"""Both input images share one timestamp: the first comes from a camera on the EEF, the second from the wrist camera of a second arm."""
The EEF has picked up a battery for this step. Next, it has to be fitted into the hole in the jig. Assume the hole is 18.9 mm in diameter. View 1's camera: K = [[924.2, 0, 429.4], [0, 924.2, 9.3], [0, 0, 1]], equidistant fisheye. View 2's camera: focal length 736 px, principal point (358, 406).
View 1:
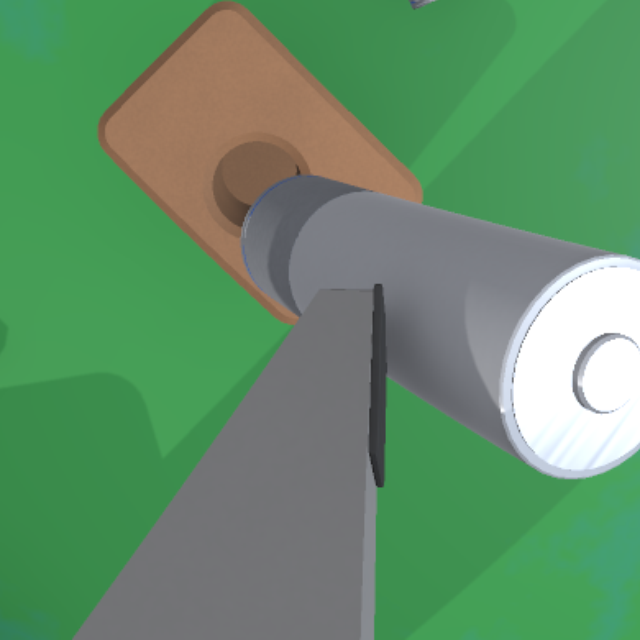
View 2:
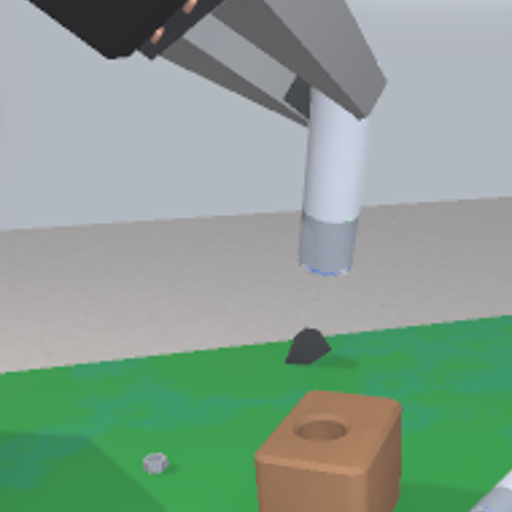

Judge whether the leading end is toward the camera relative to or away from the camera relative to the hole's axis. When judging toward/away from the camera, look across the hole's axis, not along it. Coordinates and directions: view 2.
Toward
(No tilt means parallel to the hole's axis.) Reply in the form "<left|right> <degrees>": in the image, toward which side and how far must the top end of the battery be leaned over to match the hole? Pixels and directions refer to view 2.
left 7
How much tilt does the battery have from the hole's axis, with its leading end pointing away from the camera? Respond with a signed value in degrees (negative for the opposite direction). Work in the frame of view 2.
17
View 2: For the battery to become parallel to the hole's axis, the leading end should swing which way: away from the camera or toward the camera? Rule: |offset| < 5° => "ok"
Toward
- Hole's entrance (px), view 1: (257, 187)
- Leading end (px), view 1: (303, 239)
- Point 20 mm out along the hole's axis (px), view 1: (256, 199)
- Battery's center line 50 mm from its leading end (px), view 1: (498, 328)
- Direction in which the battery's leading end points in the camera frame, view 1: [-0.47, 0.06, 0.88]
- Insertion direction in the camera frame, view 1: [-0.17, 0.08, 0.98]
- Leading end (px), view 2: (324, 263)
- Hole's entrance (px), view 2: (322, 426)
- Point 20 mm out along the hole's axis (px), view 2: (320, 378)
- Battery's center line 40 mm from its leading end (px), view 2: (337, 147)
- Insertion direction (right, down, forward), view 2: [0.01, 0.90, 0.43]
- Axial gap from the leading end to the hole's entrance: 64.9 mm
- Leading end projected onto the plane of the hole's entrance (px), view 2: (329, 434)
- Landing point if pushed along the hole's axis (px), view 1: (291, 188)
